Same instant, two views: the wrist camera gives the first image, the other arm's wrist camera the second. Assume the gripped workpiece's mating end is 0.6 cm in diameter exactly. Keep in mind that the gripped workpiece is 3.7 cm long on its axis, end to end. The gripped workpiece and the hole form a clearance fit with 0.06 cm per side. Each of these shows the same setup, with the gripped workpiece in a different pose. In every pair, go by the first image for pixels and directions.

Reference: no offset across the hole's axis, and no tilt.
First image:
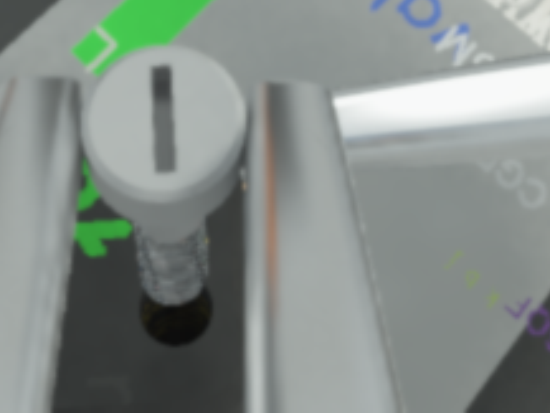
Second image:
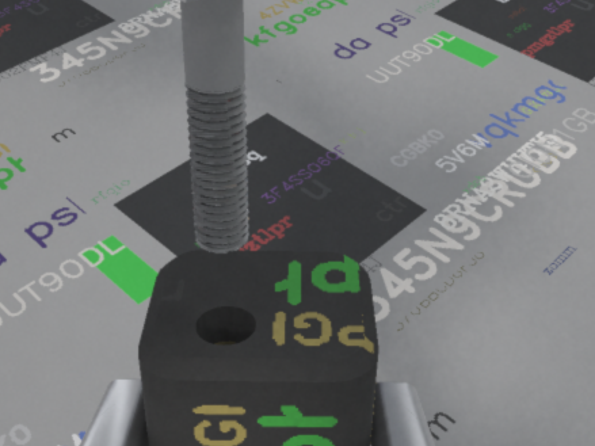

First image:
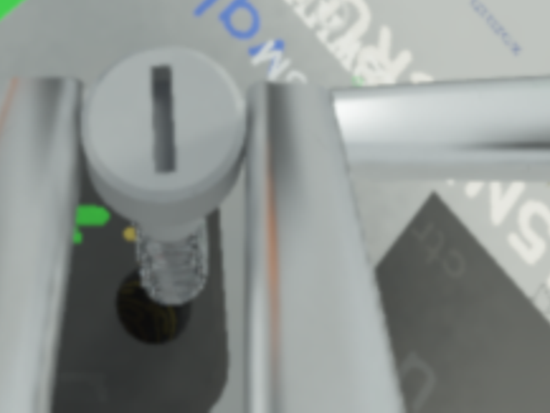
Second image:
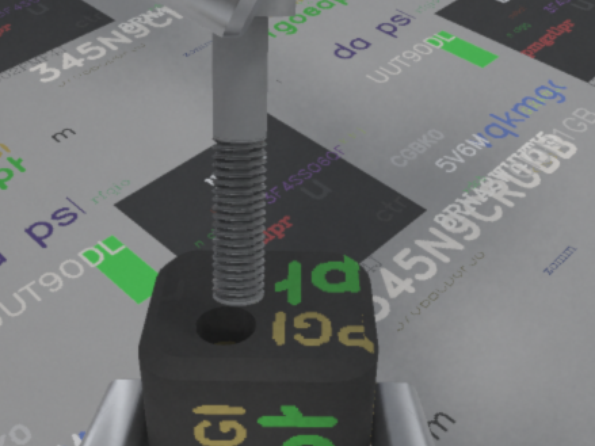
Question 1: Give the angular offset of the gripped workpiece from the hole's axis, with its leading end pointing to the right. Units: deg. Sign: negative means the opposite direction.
16
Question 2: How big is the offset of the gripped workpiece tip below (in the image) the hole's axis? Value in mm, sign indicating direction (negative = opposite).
-1.7
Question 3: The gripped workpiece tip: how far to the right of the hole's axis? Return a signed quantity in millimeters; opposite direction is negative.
0.5
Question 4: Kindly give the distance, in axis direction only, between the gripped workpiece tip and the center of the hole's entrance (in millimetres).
4.7 mm

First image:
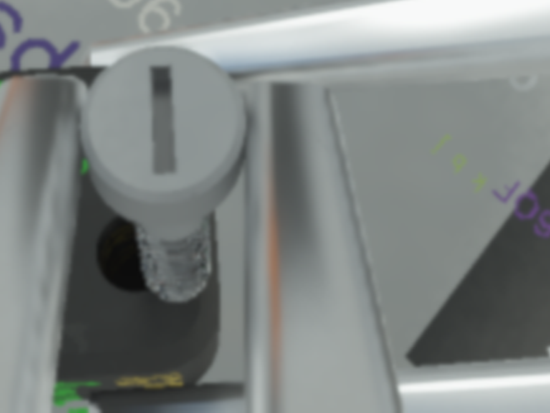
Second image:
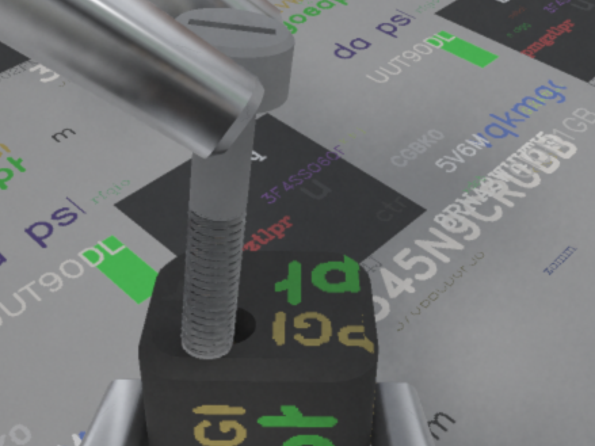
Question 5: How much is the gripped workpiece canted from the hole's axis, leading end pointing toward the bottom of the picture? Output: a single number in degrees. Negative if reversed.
6
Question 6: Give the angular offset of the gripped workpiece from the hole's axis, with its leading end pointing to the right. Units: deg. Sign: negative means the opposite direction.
0
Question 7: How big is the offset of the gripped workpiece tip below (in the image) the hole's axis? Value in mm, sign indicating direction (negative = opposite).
1.6
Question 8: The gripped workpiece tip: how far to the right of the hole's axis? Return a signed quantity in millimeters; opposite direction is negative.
3.8
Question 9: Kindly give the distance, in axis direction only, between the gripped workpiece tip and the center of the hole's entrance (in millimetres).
0.4 mm

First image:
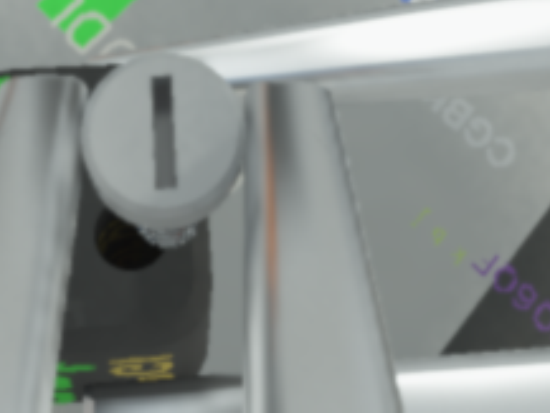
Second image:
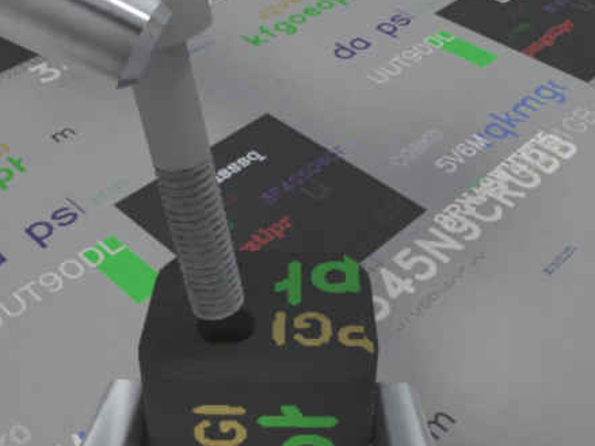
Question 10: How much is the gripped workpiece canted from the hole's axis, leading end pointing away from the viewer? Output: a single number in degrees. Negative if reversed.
9
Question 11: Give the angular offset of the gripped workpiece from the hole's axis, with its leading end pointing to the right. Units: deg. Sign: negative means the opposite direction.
1
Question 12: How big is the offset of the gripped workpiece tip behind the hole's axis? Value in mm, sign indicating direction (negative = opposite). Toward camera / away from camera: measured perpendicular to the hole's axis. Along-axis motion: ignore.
-0.4
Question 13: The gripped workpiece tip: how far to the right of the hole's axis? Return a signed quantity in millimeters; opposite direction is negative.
3.5
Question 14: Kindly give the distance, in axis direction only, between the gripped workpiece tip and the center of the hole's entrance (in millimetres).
5.9 mm
